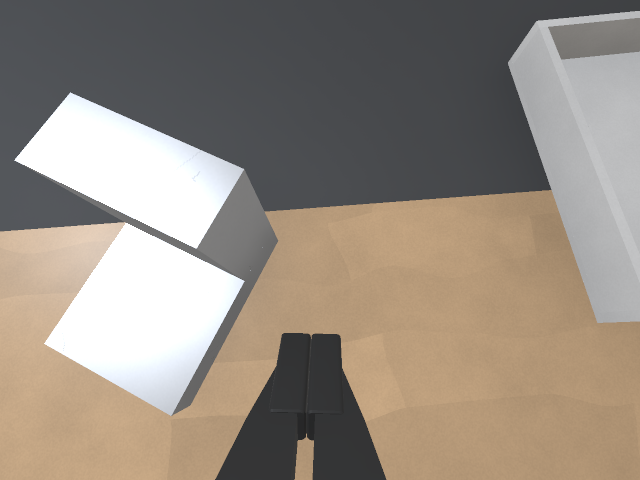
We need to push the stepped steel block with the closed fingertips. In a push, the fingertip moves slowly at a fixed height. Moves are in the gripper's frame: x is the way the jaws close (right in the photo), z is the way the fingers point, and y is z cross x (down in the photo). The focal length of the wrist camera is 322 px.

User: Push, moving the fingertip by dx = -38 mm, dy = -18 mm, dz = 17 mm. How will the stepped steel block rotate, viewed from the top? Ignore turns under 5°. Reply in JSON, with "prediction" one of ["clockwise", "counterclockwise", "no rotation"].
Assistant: {"prediction": "no rotation"}

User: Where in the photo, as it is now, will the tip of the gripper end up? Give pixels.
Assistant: [217, 277]
